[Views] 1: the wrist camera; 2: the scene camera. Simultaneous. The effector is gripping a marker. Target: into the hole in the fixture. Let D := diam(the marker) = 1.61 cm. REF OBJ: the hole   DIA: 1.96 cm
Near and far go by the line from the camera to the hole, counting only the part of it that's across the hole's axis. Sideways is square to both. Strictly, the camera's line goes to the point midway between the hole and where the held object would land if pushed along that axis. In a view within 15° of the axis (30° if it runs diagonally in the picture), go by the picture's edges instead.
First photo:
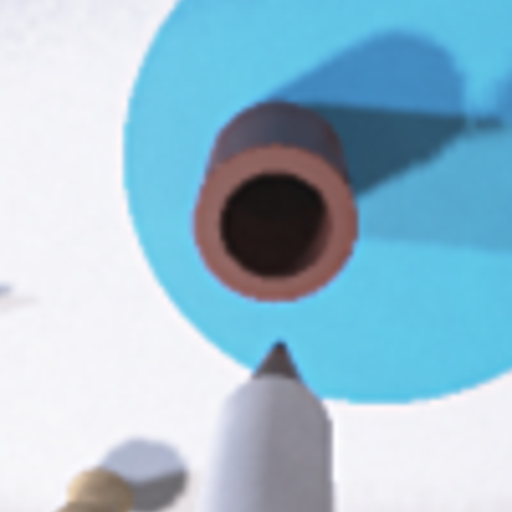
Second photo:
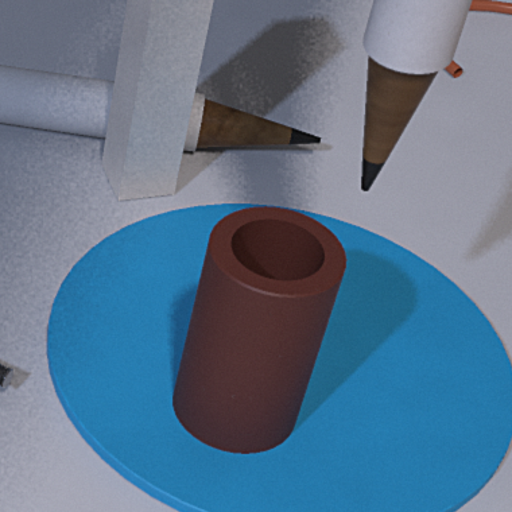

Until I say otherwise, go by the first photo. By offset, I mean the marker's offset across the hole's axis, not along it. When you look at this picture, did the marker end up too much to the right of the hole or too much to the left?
right

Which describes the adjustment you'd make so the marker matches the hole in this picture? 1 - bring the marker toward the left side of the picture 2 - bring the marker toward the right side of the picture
1

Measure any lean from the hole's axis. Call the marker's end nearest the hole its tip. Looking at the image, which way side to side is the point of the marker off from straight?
Right

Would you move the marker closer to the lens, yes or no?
Yes

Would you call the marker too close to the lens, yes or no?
No

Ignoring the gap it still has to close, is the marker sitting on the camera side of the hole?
No
